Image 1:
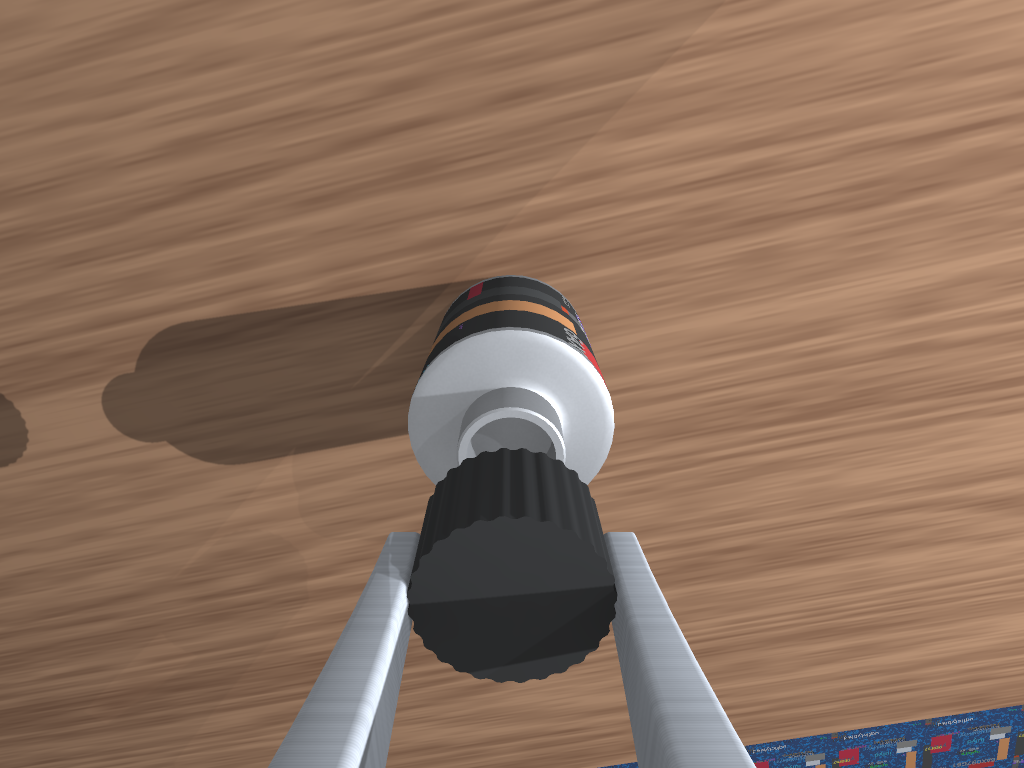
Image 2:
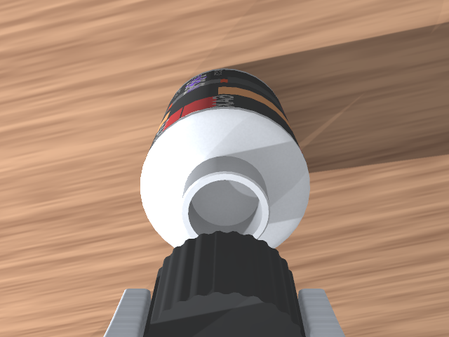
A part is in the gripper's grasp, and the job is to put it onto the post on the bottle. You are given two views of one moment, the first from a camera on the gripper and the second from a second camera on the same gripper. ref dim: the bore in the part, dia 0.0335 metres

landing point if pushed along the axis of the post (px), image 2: (224, 224)
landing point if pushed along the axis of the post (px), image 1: (511, 444)
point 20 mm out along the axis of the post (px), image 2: (225, 244)
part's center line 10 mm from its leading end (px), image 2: (224, 315)
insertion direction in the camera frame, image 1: [0.00, -0.38, 0.92]
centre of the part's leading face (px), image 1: (511, 524)
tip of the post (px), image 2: (225, 213)
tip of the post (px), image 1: (511, 458)
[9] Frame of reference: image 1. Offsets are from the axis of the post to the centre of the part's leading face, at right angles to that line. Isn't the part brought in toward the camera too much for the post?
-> Yes
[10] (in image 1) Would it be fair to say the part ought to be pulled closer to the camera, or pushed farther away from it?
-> pushed
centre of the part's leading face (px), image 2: (224, 290)
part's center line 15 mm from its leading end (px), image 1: (511, 568)
